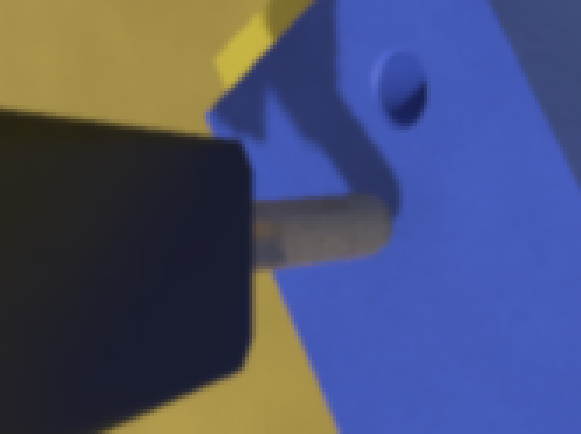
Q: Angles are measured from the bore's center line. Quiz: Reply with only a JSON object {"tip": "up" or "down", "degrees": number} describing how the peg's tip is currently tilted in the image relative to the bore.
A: {"tip": "down", "degrees": 3}
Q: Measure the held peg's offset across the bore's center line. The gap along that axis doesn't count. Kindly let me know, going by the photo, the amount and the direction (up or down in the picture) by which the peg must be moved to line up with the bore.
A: Up, 10.4 mm
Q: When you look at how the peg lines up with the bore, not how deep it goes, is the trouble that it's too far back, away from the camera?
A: Yes
